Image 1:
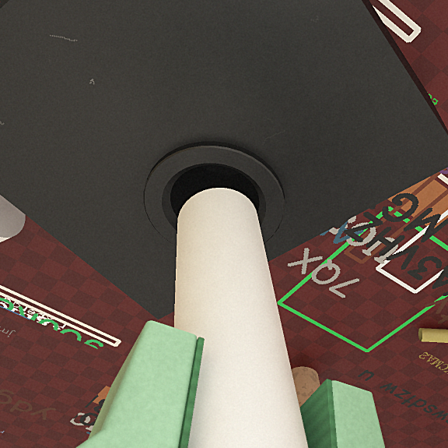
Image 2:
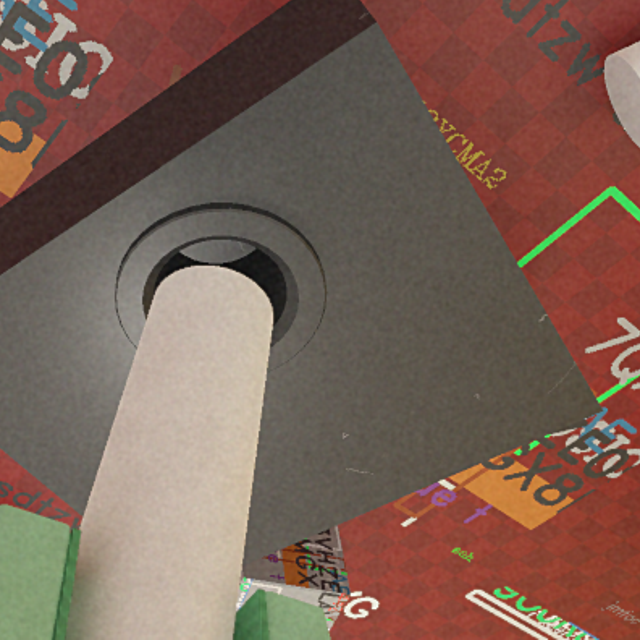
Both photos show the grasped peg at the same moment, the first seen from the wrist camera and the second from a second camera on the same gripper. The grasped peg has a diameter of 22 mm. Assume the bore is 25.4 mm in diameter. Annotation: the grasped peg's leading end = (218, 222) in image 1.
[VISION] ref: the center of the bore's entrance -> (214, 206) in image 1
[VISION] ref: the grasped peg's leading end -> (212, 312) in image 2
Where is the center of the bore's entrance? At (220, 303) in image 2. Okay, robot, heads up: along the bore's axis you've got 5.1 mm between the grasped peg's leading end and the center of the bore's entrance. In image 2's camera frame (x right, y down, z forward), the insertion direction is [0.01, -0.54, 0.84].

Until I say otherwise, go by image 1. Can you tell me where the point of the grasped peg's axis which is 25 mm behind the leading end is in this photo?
(223, 283)
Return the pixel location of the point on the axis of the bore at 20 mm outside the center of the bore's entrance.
(204, 257)
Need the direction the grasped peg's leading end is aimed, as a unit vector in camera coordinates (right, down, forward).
[-0.15, -0.44, 0.89]
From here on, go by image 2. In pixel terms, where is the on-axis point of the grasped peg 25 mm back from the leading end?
(188, 421)
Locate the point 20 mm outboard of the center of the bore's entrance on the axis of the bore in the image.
(223, 374)
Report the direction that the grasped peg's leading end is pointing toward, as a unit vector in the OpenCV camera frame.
[0.18, -0.62, 0.77]
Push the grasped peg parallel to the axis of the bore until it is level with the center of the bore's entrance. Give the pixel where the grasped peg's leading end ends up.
(212, 296)
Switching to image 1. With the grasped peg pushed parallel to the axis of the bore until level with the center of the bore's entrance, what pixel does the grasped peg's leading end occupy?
(220, 210)
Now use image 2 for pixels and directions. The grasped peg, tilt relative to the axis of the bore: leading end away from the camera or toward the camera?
Toward
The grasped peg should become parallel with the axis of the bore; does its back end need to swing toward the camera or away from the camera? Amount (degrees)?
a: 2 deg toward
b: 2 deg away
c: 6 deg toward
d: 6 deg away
c
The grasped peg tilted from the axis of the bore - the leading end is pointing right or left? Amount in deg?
Right, 10 deg
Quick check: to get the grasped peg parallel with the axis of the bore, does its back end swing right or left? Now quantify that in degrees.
Right, 10 deg
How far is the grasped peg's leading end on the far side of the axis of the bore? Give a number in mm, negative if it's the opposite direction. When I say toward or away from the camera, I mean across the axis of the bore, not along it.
-1.6
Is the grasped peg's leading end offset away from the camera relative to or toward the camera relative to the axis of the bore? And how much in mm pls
Toward, 1.6 mm
